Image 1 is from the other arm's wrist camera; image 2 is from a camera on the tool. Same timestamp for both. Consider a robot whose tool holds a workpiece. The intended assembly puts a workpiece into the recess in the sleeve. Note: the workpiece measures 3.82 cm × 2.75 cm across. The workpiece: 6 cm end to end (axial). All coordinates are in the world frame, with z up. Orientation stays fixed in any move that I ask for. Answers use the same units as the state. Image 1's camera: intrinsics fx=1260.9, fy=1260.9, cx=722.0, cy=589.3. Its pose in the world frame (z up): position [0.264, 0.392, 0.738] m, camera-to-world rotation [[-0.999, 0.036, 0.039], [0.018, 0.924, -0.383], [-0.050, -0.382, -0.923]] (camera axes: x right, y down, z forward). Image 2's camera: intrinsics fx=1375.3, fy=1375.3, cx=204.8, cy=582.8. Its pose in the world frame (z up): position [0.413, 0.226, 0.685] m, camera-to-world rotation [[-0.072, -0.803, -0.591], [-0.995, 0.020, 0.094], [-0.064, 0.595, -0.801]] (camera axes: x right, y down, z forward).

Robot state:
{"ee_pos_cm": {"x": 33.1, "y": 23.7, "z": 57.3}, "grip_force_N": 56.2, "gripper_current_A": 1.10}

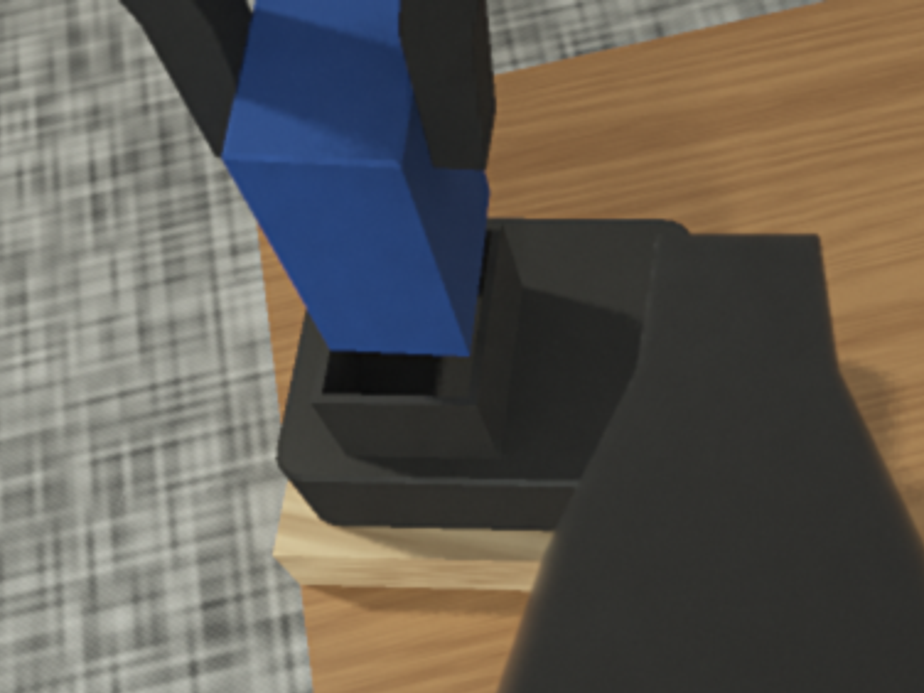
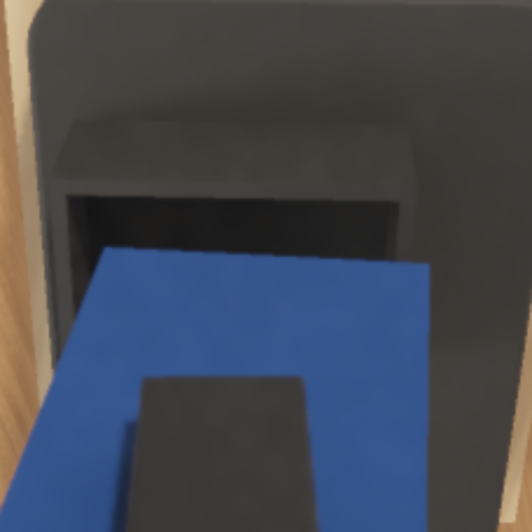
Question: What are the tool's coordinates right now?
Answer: {"x": 33.1, "y": 23.7, "z": 57.3}
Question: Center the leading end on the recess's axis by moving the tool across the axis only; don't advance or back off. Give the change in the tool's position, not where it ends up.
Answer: {"x": 0.3, "y": 0.4, "z": 0.0}
